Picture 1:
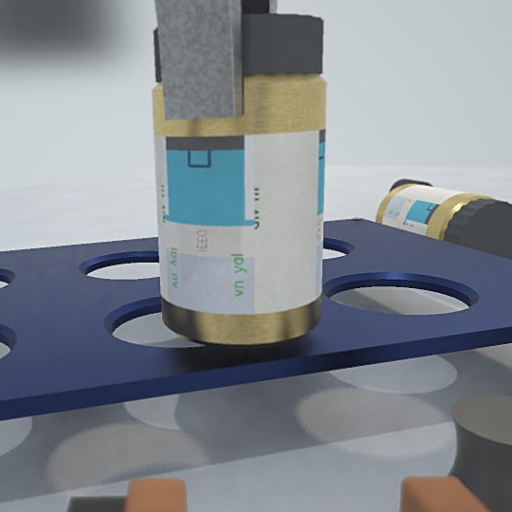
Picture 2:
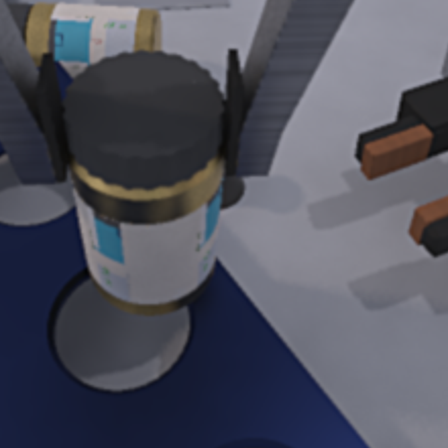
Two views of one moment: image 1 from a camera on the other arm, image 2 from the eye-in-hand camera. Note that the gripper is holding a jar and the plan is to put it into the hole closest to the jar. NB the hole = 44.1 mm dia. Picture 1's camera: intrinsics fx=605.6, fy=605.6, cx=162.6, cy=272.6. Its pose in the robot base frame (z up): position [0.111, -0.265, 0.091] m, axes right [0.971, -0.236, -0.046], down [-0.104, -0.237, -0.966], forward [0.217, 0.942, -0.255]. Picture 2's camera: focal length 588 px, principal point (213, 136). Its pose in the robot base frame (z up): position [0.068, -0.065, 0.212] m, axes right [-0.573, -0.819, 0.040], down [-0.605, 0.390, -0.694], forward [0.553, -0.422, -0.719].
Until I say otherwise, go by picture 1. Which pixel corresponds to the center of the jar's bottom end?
(240, 321)

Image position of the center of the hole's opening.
(183, 317)

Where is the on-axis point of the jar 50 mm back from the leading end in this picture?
(238, 136)

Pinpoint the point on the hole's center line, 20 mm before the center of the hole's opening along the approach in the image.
(180, 253)

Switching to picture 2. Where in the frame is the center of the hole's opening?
(122, 319)

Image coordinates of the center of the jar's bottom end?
(152, 261)

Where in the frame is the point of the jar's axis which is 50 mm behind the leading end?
(147, 166)

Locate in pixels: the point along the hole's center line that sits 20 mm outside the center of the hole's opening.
(117, 288)

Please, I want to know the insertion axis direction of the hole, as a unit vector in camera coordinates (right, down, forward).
[-0.04, 0.69, 0.72]

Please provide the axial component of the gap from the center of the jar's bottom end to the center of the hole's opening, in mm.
3.4 mm

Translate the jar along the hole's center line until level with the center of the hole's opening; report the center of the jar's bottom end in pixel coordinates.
(153, 266)

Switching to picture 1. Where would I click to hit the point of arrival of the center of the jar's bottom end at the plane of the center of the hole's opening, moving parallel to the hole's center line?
(240, 333)

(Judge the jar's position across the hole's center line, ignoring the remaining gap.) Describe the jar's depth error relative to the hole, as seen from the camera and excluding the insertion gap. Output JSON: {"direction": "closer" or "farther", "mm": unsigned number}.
{"direction": "closer", "mm": 14.3}

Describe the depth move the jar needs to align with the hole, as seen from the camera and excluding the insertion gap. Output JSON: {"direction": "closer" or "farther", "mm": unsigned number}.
{"direction": "farther", "mm": 14.3}

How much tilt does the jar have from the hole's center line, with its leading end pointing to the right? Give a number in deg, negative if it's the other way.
-0.2

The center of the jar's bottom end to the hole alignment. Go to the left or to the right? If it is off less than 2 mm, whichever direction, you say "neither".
Left

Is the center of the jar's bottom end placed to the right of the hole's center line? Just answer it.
Yes
